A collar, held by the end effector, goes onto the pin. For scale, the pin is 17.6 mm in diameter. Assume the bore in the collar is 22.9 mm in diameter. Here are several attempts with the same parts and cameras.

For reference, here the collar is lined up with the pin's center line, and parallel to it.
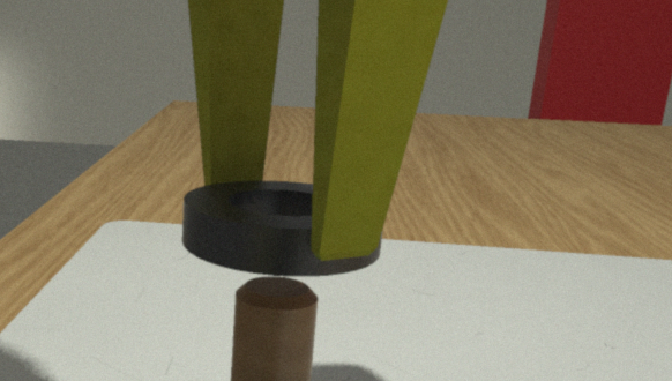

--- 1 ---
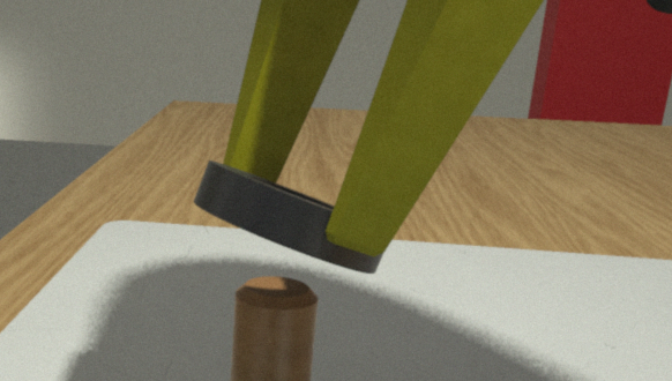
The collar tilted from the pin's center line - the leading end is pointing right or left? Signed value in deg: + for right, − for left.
-18

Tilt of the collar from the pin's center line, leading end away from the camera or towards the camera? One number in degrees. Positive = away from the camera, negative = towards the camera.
-11

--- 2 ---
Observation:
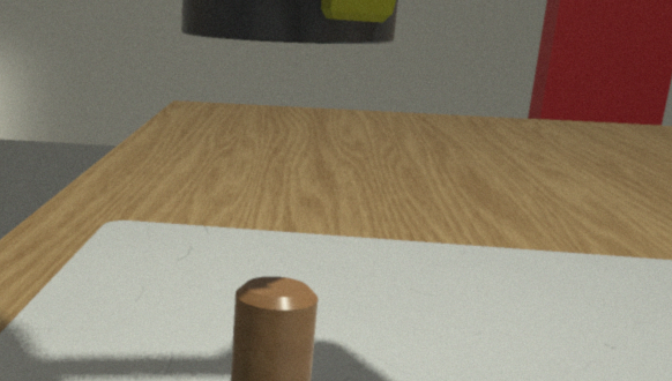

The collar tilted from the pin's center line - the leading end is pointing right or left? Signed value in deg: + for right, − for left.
0

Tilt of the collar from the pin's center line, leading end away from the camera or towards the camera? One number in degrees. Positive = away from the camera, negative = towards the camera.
0

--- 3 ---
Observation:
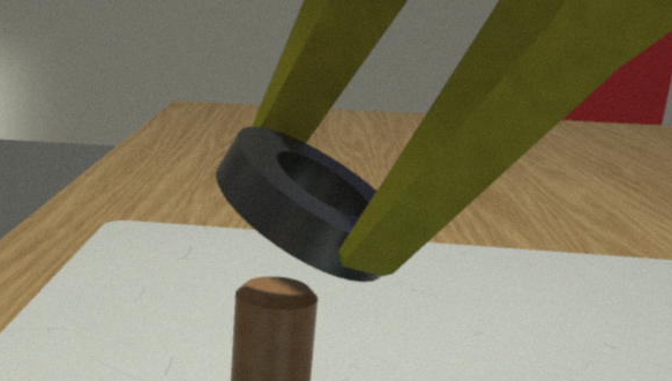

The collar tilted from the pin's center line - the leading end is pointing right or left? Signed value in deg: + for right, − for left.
-27

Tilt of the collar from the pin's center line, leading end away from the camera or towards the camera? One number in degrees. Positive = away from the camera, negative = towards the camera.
8

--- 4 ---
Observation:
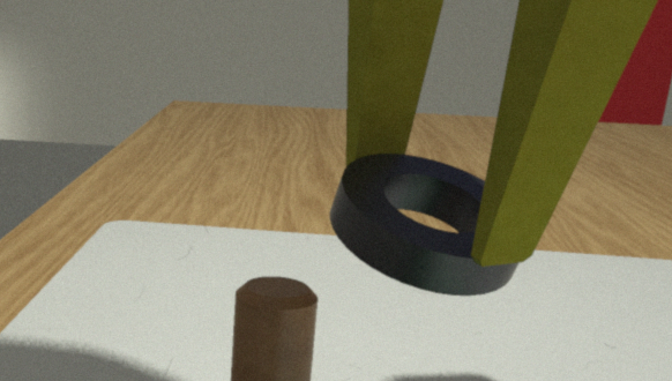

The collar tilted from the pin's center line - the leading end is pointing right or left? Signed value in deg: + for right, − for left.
-12

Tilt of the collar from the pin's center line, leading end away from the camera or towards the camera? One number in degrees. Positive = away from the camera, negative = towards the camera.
15

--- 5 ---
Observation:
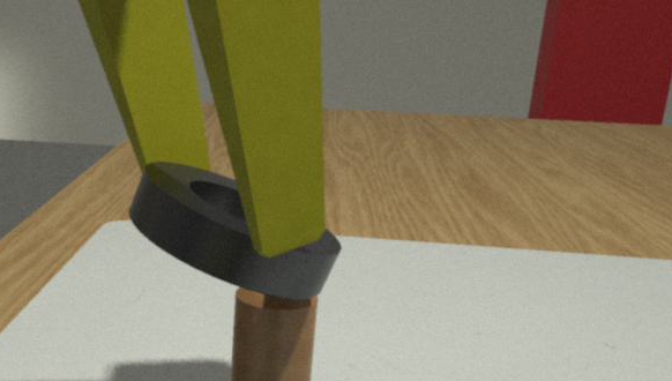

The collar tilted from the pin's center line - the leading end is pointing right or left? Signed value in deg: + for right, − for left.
-20

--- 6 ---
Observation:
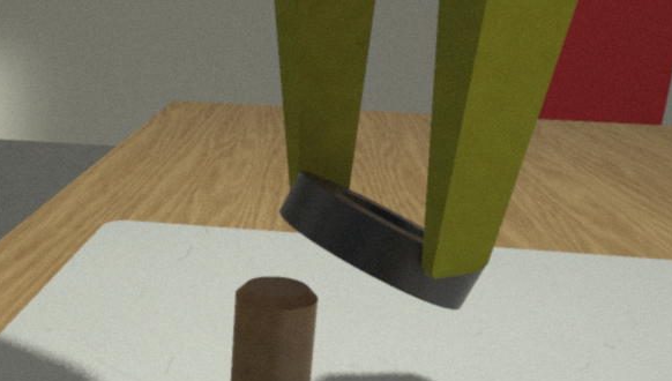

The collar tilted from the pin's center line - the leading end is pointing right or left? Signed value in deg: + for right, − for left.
-23

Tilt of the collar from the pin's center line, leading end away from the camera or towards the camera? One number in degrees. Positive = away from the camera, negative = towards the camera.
-7
